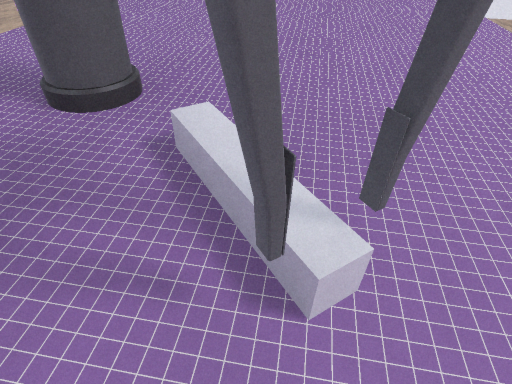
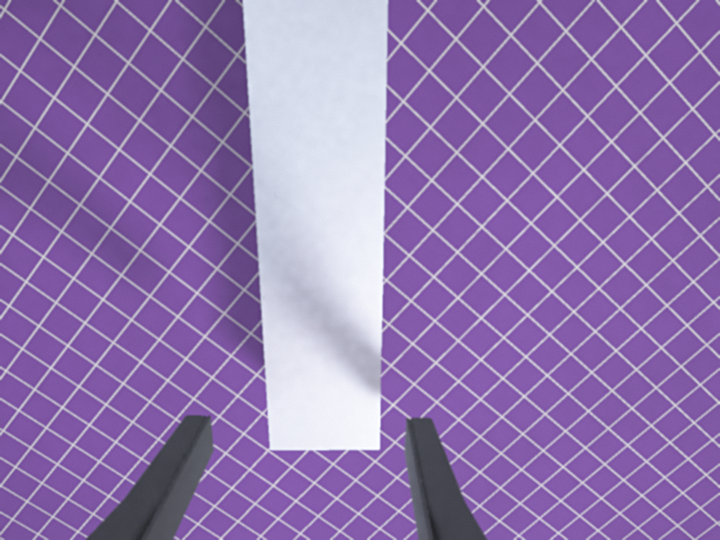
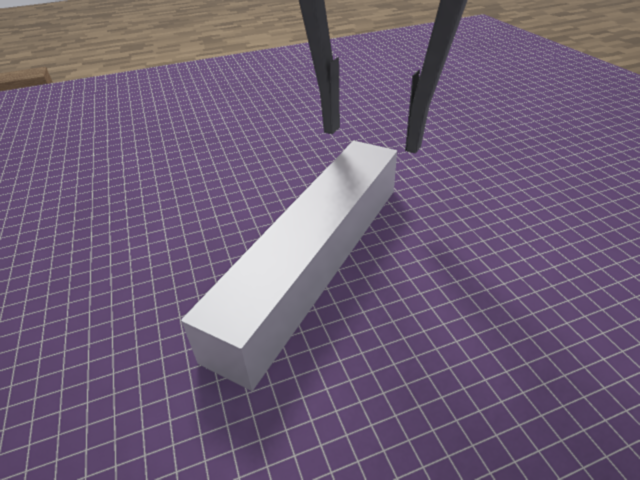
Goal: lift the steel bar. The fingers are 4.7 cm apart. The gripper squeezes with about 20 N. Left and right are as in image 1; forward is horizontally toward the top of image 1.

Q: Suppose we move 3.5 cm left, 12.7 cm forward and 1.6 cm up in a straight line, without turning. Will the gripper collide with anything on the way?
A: No.
